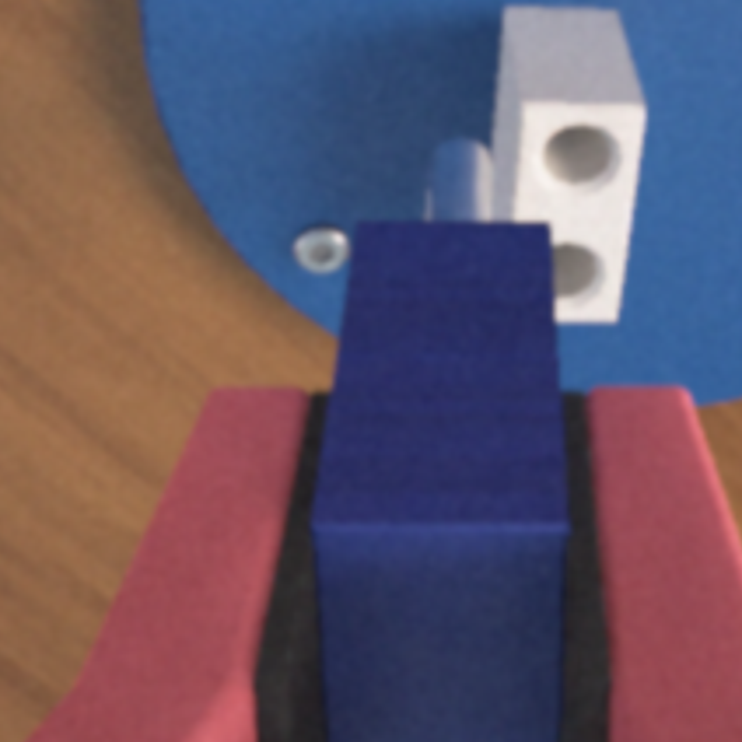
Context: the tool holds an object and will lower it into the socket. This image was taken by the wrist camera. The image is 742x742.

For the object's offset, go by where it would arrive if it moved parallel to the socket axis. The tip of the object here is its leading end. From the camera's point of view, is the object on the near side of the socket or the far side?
The near side.
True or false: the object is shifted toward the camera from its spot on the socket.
True
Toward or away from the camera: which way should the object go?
Away from the camera
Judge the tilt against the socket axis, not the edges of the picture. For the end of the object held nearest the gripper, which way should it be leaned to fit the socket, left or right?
right
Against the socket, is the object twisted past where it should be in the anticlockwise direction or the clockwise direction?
anticlockwise
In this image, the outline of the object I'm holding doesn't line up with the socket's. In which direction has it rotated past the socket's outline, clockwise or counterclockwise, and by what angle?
Counterclockwise, 4°.
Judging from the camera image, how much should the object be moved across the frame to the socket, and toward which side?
9 mm toward the right
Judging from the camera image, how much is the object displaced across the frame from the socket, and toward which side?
9 mm toward the left
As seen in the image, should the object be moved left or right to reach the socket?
Right
